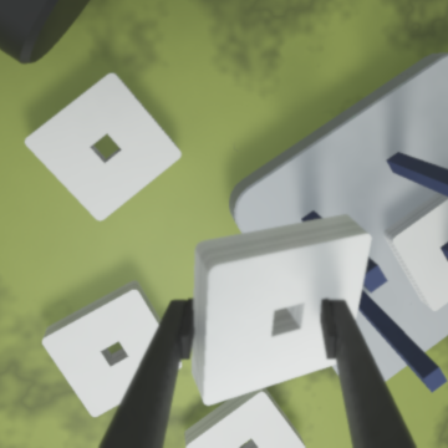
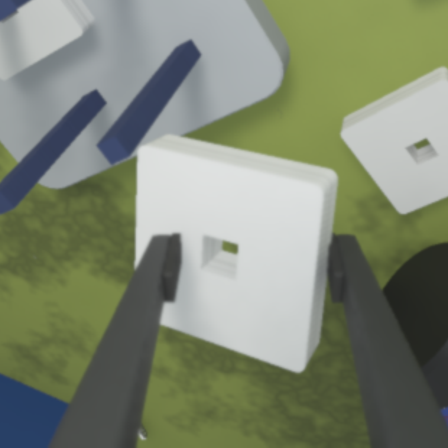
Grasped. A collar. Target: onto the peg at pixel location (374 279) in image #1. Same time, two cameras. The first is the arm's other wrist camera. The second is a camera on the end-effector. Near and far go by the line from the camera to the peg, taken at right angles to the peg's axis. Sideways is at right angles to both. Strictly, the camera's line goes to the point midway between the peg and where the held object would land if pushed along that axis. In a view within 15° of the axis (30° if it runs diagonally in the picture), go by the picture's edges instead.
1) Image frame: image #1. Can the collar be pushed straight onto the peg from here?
Not yet. Tilt the collar's rear end 11.7 degrees left and 15.3 degrees up in the image, pivoting on its leading end. Turn it 31.1 degrees counterclockwise, as seen from its rear end. Shift the collar 37 mm right and 7 mm down in the image. Then push it straight on.
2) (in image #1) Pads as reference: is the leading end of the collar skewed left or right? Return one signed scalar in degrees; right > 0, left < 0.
-24.1
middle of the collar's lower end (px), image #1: (270, 294)
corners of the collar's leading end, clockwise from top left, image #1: (194, 241), (350, 212), (329, 335), (191, 376)
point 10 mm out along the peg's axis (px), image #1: (389, 293)
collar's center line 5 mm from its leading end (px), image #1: (279, 307)
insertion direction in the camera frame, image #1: [-0.24, -0.17, 0.96]
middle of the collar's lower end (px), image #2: (239, 238)
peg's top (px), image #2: (113, 151)
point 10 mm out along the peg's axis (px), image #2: (95, 174)
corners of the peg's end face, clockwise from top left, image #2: (95, 145), (114, 136), (130, 156), (111, 165)
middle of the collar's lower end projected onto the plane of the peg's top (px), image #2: (256, 191)
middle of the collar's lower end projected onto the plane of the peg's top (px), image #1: (256, 269)
